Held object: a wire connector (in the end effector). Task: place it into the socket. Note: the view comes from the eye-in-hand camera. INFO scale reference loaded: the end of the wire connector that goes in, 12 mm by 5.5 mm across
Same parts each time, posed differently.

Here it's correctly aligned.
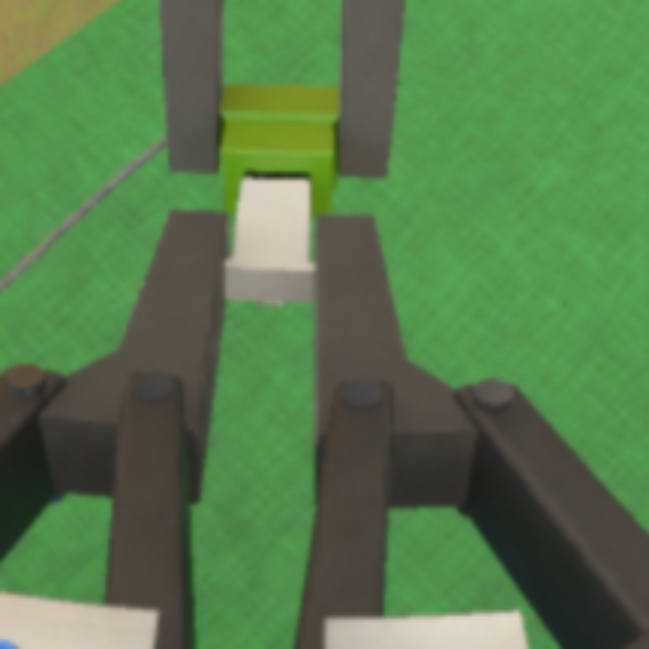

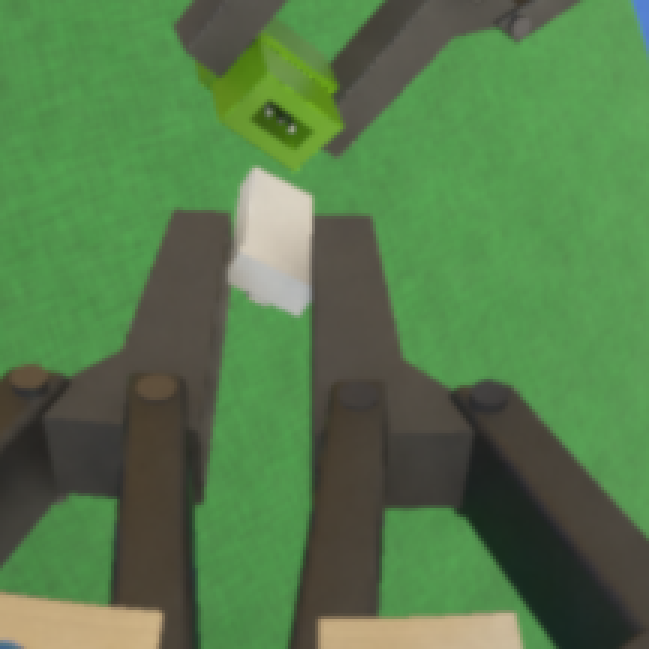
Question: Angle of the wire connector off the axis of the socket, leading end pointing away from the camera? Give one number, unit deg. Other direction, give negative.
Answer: 13.4

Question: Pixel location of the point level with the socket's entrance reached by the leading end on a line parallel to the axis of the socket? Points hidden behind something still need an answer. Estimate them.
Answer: (264, 148)

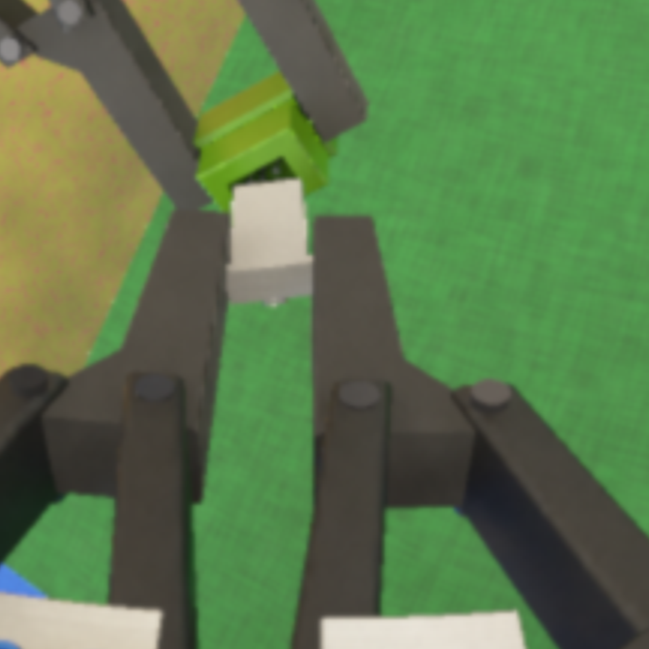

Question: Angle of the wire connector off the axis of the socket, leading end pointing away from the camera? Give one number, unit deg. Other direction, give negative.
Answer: 2.3

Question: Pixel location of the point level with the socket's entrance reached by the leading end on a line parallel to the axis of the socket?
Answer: (270, 186)

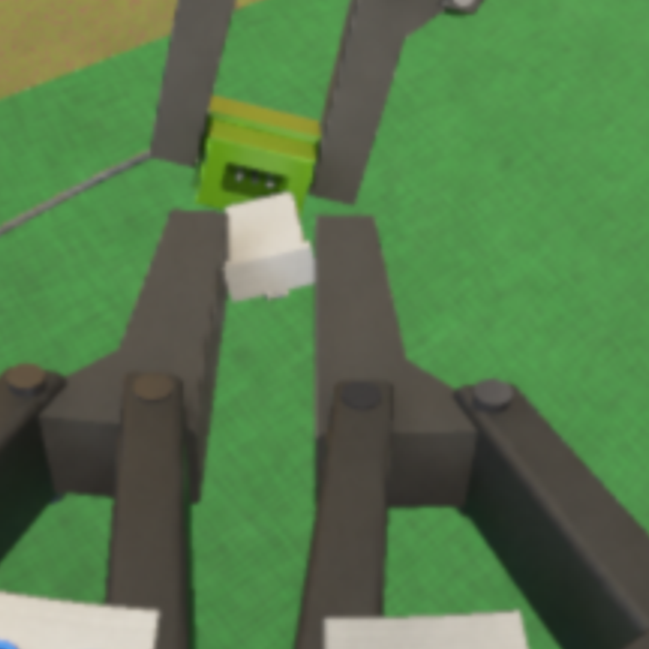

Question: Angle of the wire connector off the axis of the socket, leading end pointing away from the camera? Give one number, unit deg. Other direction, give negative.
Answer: 1.1

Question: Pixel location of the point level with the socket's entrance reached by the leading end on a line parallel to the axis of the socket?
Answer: (262, 199)

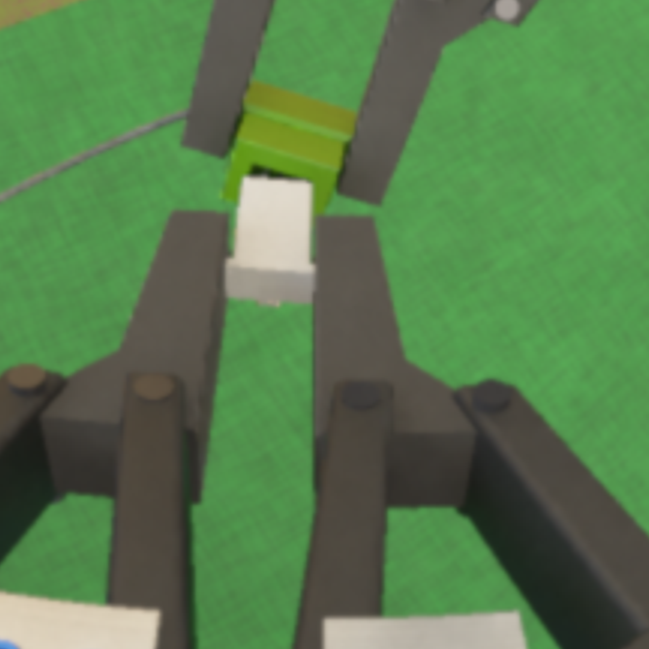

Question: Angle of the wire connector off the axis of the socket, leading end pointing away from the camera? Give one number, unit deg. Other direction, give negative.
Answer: -1.1

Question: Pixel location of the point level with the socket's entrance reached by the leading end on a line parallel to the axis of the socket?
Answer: (282, 169)

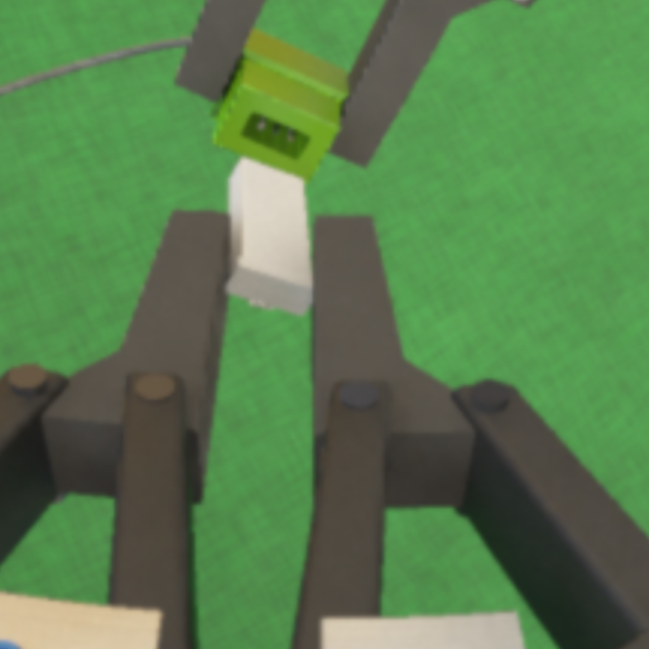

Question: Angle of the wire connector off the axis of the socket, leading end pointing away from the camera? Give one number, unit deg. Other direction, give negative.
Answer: -8.0

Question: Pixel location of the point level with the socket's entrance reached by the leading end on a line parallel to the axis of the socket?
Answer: (269, 150)

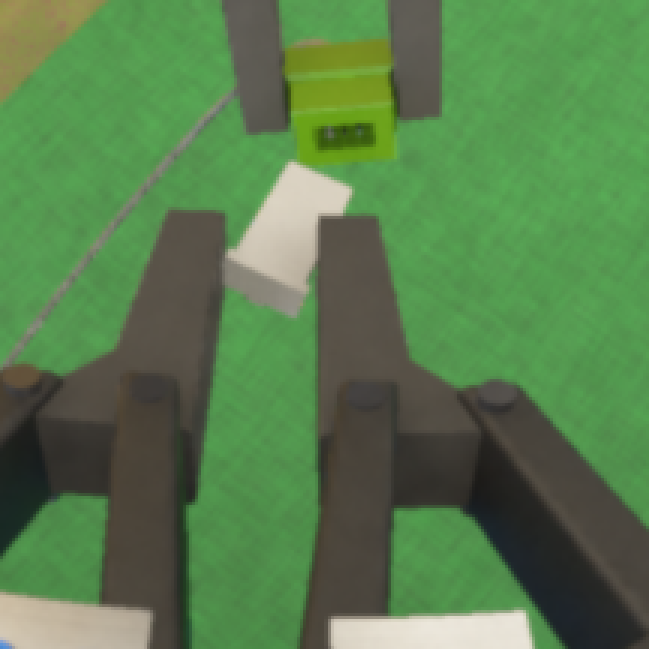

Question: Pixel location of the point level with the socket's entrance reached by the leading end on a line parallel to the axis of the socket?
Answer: (315, 114)

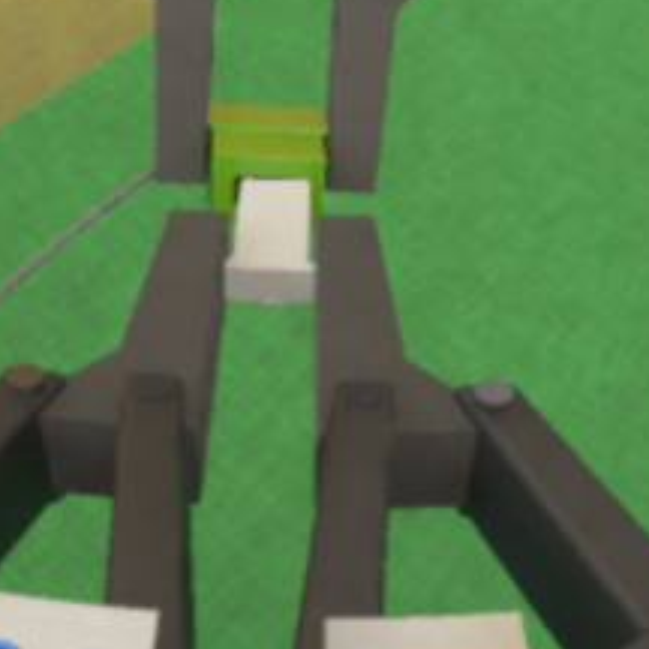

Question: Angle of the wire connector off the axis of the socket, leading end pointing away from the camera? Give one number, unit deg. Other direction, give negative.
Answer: -7.9

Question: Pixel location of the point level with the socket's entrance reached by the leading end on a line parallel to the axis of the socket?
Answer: (276, 190)
